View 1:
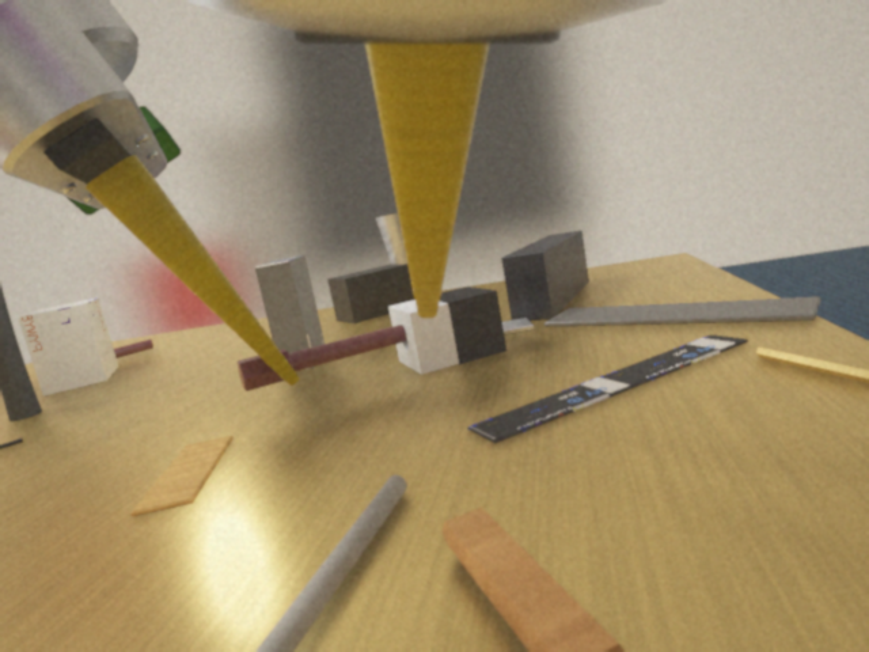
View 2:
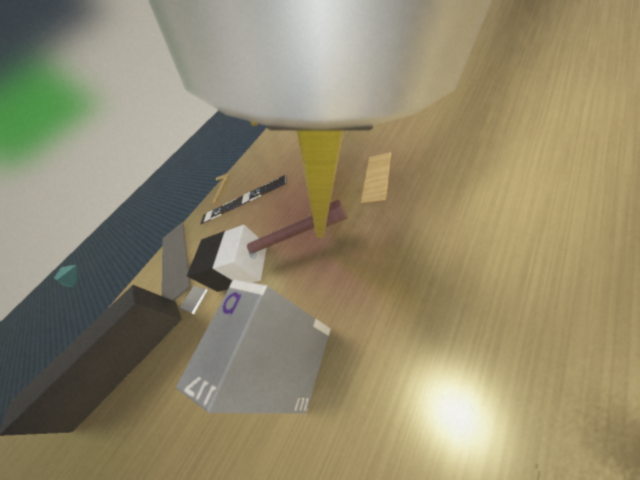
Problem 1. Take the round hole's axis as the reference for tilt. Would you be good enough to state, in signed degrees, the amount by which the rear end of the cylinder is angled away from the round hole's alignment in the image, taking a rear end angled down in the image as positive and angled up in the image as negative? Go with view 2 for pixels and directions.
-5°
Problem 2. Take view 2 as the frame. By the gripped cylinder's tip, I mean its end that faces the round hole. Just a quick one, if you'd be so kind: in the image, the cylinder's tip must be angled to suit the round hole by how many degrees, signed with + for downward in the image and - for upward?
-5°
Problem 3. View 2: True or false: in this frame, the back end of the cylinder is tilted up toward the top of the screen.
True
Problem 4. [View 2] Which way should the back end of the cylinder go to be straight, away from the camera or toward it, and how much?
Toward the camera, 3 degrees.
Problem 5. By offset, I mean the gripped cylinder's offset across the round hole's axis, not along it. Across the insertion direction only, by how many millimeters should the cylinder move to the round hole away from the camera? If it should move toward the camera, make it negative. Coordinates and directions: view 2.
+1 mm
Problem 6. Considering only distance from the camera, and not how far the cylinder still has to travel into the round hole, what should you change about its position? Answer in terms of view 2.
Move it farther from the camera
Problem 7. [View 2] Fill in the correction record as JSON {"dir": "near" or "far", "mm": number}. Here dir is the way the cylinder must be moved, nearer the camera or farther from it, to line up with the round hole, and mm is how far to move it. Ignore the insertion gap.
{"dir": "far", "mm": 1}
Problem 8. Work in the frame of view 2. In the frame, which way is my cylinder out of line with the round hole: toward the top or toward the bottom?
top
